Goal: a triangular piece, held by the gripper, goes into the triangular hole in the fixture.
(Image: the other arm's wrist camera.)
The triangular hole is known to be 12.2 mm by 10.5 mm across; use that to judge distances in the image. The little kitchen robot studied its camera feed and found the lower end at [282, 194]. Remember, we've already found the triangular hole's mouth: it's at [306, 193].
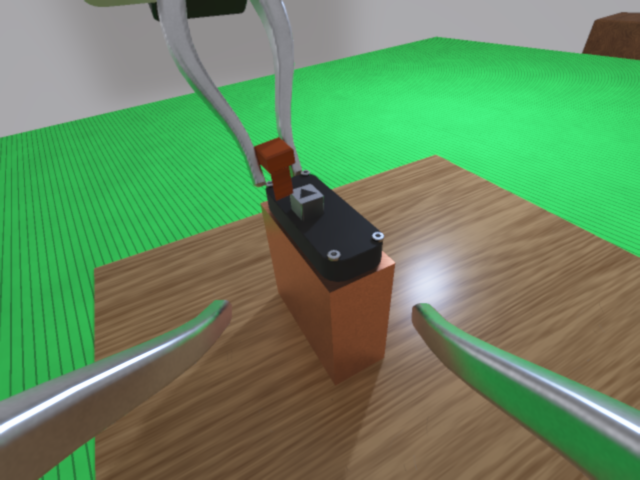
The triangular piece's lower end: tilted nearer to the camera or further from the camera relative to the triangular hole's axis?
further
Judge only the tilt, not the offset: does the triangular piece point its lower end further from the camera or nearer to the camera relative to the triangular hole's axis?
further
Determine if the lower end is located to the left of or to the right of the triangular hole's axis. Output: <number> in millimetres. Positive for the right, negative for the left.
-14.2
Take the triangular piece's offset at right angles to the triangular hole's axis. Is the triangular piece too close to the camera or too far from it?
Too close
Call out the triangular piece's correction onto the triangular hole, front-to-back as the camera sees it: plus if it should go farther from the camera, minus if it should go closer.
+1.8 mm
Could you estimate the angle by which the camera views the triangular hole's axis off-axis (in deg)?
59°
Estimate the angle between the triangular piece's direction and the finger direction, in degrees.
37°
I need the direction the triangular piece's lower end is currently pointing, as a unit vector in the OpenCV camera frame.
[0.07, 0.69, 0.72]
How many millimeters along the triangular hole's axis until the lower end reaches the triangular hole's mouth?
2.3 mm
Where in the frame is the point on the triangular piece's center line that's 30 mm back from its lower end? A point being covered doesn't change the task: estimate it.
[273, 149]
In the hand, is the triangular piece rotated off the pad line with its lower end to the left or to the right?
right
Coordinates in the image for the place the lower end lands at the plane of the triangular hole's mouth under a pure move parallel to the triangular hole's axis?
[282, 197]
